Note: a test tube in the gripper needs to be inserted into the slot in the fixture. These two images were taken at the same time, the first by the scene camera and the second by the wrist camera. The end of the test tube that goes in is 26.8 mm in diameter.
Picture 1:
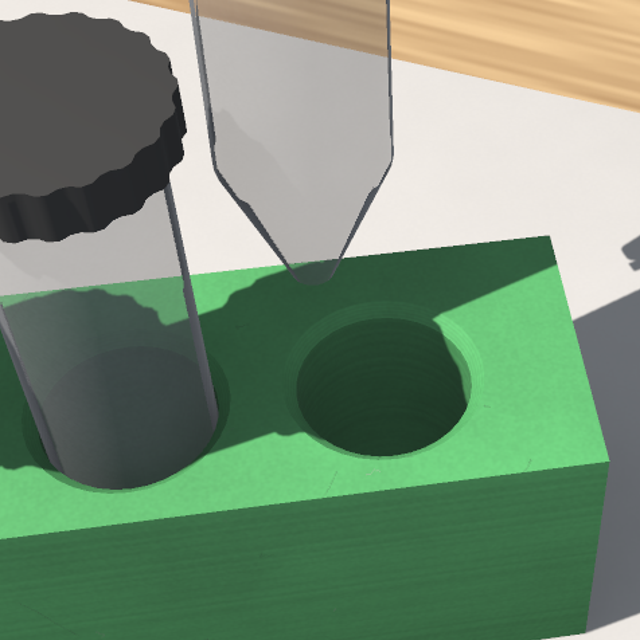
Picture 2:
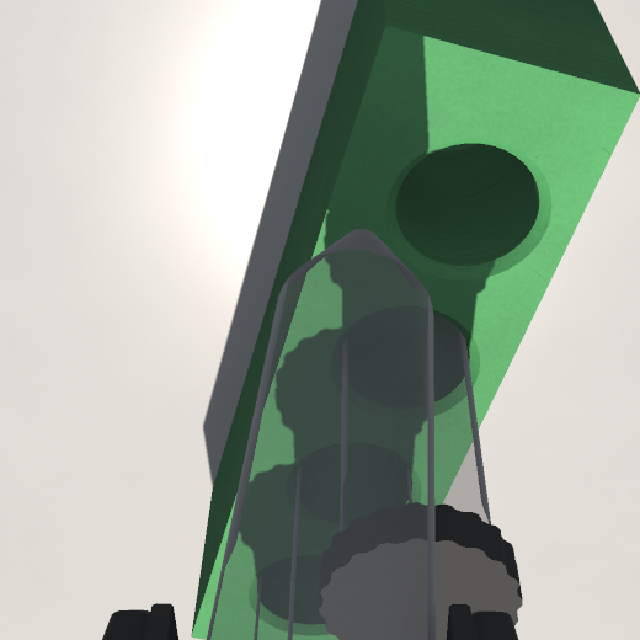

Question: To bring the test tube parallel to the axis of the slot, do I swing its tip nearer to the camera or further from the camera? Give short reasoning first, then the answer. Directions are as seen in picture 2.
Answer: Tip at [361, 244]
50 mm back along its center line: [344, 417]
If it were straight, that would be at [364, 427]
The difference has a component of 10.9 px nearer to the camera
At about 4.96 px/mm, that's 10.9 / 4.96 = 2.2 mm
Its tail end leans asin(2.2 / 50) = 3° that way, so its tip points further from the camera
=> Nearer
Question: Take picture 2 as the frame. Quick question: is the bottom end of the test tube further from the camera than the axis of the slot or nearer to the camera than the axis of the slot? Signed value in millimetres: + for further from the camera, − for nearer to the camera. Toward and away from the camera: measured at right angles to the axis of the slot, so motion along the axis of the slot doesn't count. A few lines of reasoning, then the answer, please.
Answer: Picture 2: tip at [361, 244], slot at [468, 212]
Picture 1: tip at [313, 270], slot at [383, 376]
Let g be the gap along the axis, d the offset away from picture 2's camera, and s the offset to the right in picture 2
s ≈ -20.5 mm
In picture 2 it looks 2.4 mm out along the axis: 0.53 g + 0.84 d + 0.08 s = 2.4
In picture 1 it looks 17.6 mm out along the axis: 0.62 g - 0.35 d - 0.7 s = 17.6
Solving: g = 5.9 mm, d = 1.1 mm
=> 1.1
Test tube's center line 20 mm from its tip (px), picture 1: [305, 174]
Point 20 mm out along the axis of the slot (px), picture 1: [378, 291]
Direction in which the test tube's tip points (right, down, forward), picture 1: [-0.02, 0.68, 0.74]
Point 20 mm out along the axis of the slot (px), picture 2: [478, 272]
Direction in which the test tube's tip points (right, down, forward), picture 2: [0.07, -0.55, 0.83]
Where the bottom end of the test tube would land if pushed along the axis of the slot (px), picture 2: [361, 227]
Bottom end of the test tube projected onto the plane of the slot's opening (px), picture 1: [315, 294]
